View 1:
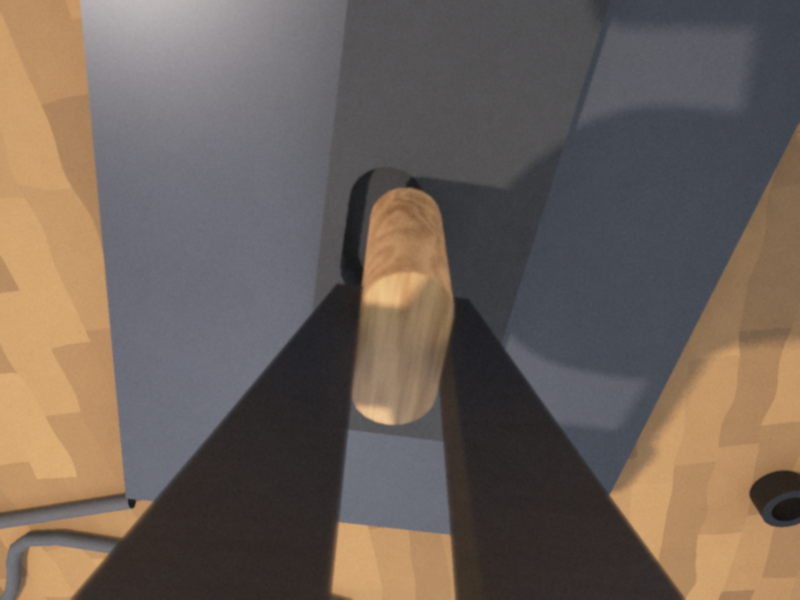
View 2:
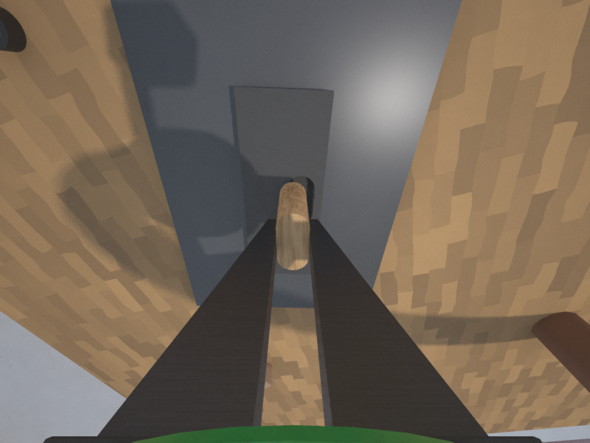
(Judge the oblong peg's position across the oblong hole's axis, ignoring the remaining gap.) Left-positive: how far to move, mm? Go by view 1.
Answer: 4.7 mm

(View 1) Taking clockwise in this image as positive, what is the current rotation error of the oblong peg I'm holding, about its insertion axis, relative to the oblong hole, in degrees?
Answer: -2°

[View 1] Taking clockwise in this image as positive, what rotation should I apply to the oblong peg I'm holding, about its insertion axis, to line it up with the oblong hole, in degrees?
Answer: +2°

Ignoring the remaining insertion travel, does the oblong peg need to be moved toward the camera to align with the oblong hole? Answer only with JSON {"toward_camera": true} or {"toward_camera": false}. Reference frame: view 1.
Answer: {"toward_camera": true}

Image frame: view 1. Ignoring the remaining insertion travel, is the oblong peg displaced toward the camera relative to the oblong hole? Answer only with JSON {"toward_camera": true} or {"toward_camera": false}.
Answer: {"toward_camera": false}
